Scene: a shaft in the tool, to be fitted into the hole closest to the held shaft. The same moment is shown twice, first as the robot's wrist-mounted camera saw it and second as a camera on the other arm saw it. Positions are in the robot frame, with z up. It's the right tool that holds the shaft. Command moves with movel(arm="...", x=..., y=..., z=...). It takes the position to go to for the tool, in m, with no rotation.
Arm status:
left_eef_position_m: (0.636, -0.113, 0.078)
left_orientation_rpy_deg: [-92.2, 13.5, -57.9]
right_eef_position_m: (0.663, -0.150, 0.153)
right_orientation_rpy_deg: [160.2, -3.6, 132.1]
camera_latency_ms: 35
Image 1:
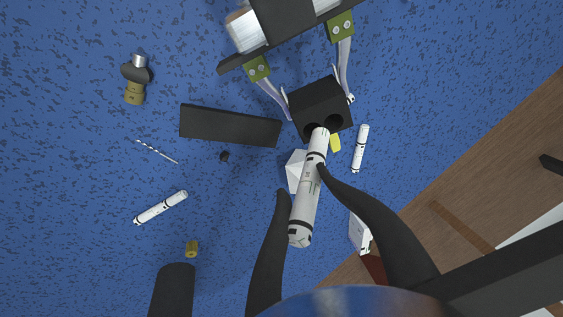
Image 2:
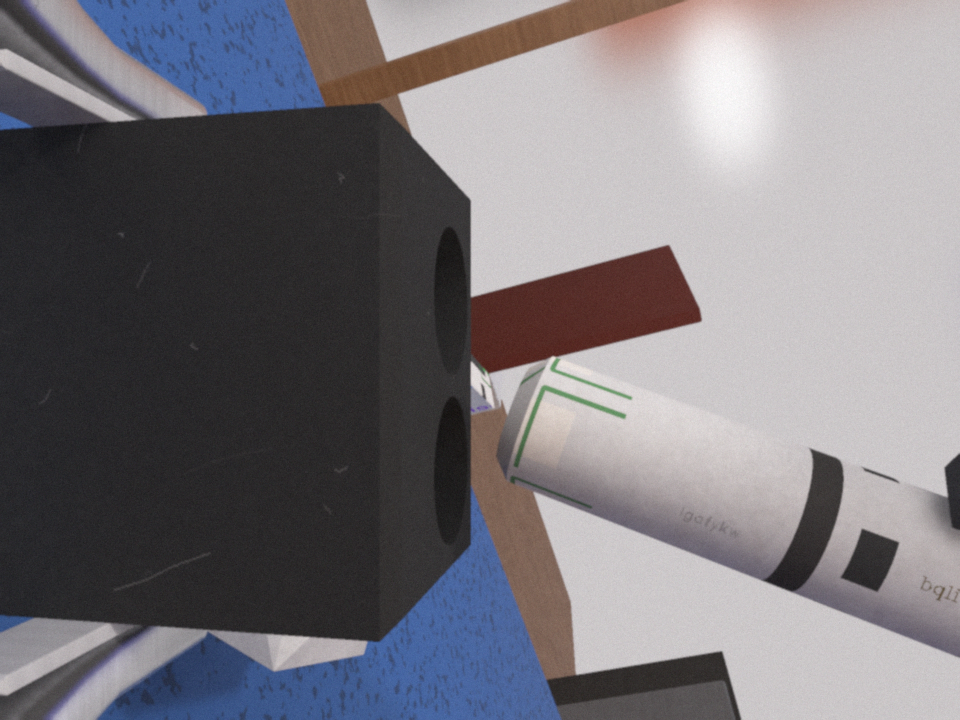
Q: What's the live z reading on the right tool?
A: 0.153 m
